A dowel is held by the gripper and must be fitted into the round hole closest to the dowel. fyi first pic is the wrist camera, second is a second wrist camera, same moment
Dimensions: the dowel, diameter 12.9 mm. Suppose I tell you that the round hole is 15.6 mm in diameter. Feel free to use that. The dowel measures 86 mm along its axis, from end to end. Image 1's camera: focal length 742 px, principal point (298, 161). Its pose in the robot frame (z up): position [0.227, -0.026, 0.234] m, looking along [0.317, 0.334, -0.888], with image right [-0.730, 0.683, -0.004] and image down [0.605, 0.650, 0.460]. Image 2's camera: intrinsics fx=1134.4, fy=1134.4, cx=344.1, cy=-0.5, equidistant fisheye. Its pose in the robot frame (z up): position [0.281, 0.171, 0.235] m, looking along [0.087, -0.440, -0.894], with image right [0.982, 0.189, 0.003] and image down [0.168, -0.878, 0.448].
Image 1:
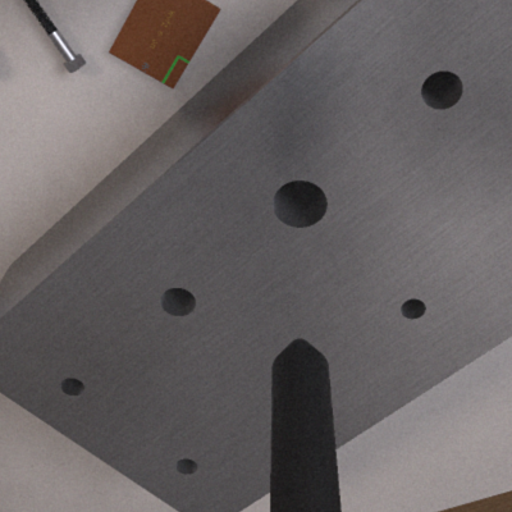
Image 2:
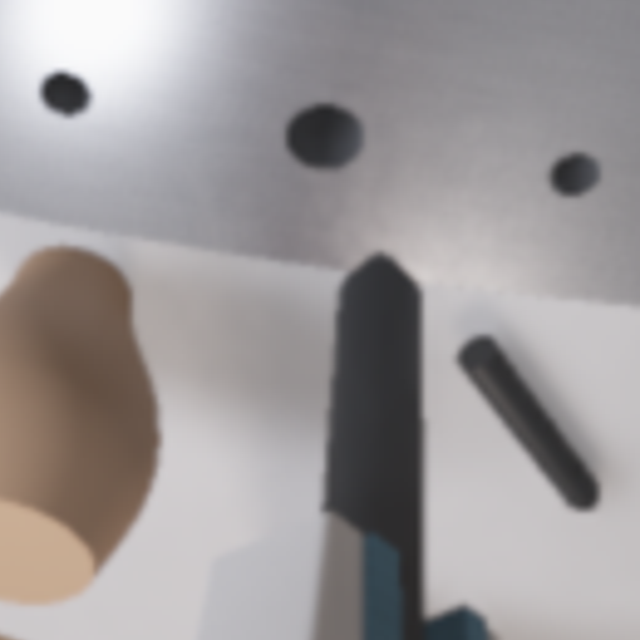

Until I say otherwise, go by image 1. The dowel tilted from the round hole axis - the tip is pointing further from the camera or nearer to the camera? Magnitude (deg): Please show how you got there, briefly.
Tip at (299, 346)
30 mm back along its center line: (303, 445)
If it were straight, that would be at (299, 449)
The difference has a component of 4.1 px nearer to the camera
At about 3.57 px/mm, that's 4.1 / 3.57 = 1.1 mm
Its rear end leans asin(1.1 / 30) = 2° that way, so its tip points further from the camera
Final answer: Further, 2°
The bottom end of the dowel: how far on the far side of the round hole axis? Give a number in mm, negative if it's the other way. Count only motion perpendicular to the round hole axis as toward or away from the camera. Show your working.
Image 1: tip at (299, 346), round hole at (299, 204)
Image 2: tip at (380, 263), round hole at (324, 137)
Let g be the gap along the axis, d the offset away from image 1's camera, and s the offset to the right in image 1
s ≈ 0.0 mm
In image 1 it looks 33.4 mm out along the axis: 0.51 g + 0.86 d = 33.4
In image 2 it looks 19.6 mm out along the axis: 0.55 g - 0.51 d - 0.66 s = 19.6
Solving: g = 46.2 mm, d = 11.4 mm
Final answer: 11.4
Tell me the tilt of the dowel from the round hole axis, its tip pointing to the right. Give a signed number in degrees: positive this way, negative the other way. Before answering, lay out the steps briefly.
Tip at (299, 346)
30 mm back along its center line: (303, 445)
If it were straight, that would be at (299, 449)
The difference has a component of 3.9 px to the right
At about 5.03 px/mm, that's 3.9 / 5.03 = 0.8 mm
Its rear end leans asin(0.8 / 30) = 2° that way, so its tip points to the left
Final answer: -2
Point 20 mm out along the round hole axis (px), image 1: (299, 244)
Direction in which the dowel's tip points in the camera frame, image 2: [0.04, -0.45, 0.89]
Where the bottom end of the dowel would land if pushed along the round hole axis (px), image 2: (373, 107)
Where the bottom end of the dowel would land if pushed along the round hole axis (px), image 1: (299, 238)
